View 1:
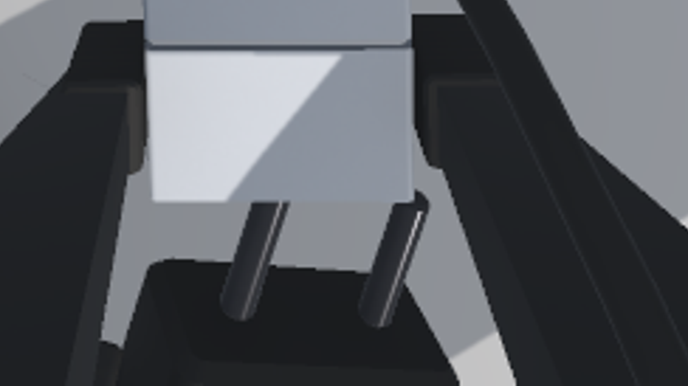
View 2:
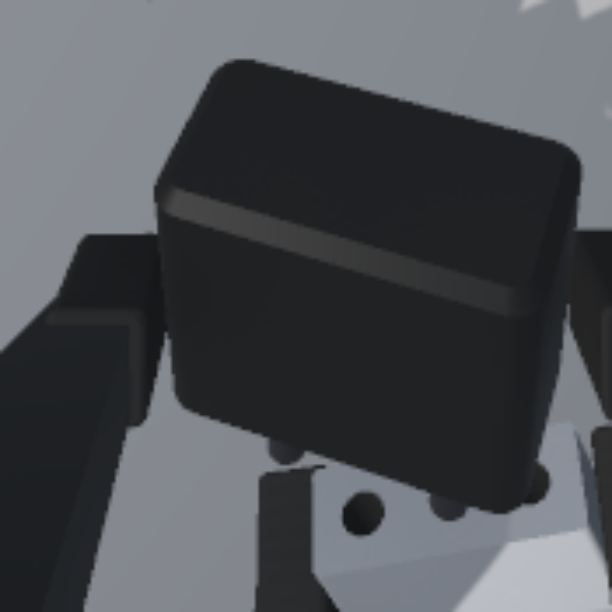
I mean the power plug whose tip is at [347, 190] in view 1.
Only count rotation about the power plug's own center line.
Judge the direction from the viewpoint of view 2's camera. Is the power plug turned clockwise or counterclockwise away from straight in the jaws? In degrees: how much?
Clockwise, 20 deg

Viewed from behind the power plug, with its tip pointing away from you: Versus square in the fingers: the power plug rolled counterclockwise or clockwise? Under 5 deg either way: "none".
Clockwise
